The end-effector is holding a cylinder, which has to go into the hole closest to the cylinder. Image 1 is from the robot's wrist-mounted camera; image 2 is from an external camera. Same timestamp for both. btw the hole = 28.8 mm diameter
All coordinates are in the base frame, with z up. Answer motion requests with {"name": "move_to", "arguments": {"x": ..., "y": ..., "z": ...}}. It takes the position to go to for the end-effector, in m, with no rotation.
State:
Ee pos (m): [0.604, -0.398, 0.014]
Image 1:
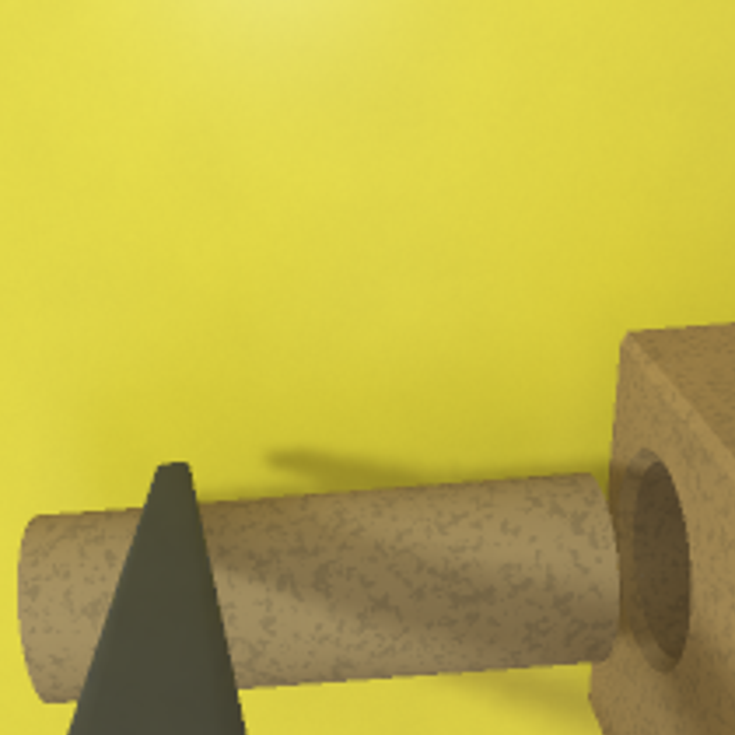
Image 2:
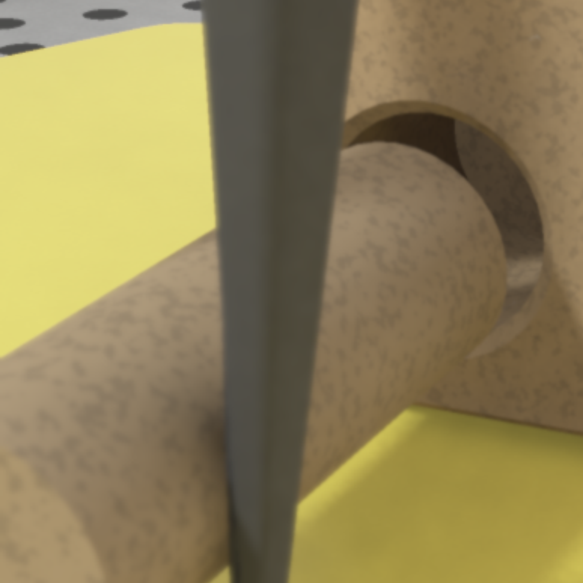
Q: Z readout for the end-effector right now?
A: 0.014 m
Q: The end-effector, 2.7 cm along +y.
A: {"name": "move_to", "arguments": {"x": 0.604, "y": -0.371, "z": 0.014}}
